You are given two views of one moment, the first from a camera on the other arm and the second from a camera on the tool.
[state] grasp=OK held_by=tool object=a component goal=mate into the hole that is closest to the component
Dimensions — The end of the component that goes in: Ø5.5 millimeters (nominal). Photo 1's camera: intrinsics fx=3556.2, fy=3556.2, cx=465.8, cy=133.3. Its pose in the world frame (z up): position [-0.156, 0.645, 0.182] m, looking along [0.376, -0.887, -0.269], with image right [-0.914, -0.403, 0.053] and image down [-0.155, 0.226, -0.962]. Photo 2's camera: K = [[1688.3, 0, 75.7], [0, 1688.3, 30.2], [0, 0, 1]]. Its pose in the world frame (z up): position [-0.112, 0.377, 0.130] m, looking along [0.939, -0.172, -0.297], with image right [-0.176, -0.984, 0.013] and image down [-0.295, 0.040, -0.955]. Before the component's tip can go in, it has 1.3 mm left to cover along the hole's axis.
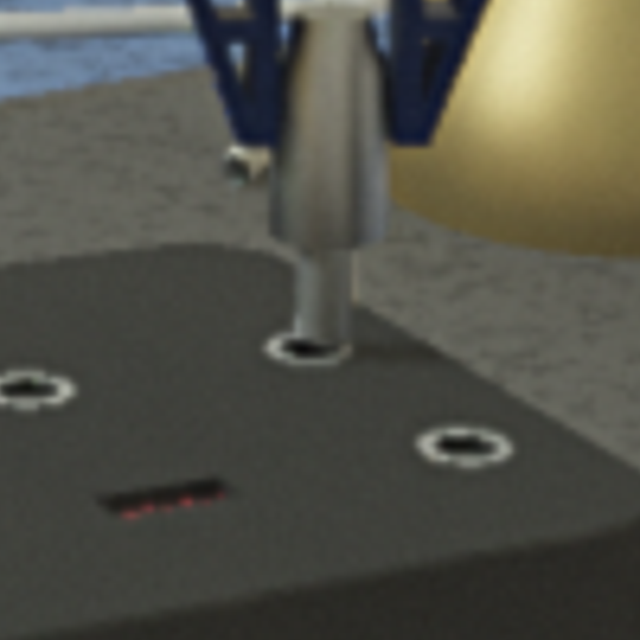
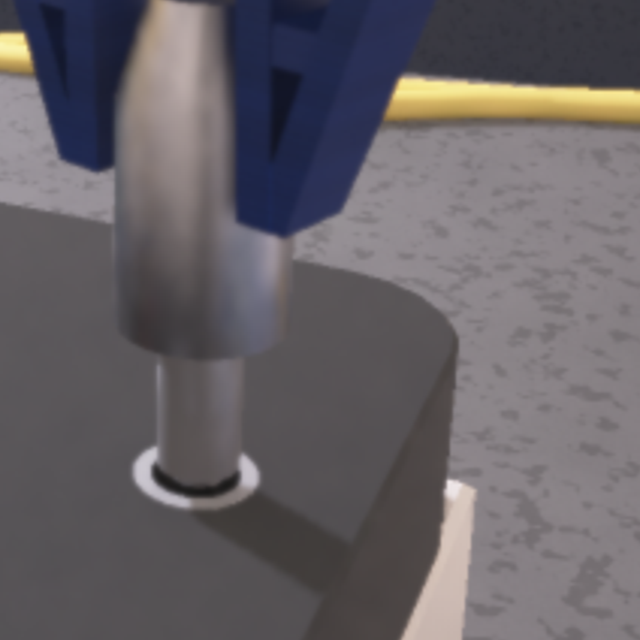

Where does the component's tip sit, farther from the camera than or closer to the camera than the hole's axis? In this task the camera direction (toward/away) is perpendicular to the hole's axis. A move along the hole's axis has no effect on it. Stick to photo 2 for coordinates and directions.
Closer
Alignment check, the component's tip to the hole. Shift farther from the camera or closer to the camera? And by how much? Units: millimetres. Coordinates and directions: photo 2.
1.7 mm farther
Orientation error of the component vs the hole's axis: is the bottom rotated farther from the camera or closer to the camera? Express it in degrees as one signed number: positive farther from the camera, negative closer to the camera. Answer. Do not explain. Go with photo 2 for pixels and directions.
-1
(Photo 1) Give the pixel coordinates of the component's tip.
(323, 340)
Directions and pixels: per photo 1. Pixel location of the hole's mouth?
(309, 348)
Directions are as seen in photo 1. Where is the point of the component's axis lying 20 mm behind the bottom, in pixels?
(329, 141)
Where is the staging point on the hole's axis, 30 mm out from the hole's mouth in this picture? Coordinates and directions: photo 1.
(322, 48)
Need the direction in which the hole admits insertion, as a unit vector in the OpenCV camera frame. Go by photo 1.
[-0.05, 0.96, 0.27]
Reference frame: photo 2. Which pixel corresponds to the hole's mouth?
(195, 473)
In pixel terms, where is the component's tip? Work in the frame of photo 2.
(198, 471)
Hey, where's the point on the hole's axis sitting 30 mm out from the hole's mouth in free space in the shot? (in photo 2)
(212, 45)
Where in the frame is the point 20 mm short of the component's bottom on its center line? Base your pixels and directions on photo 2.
(204, 186)
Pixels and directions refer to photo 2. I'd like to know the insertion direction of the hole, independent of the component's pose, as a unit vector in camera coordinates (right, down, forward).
[-0.01, 0.95, 0.30]
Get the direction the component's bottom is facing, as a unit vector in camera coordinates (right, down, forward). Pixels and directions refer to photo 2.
[0.00, 0.96, 0.29]
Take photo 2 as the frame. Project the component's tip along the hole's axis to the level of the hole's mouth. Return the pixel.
(197, 487)
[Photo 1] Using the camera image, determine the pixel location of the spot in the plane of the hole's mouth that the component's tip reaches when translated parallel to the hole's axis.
(323, 352)
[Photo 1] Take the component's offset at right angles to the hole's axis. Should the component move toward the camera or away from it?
away
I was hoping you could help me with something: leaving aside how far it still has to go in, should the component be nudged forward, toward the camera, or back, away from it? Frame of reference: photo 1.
back
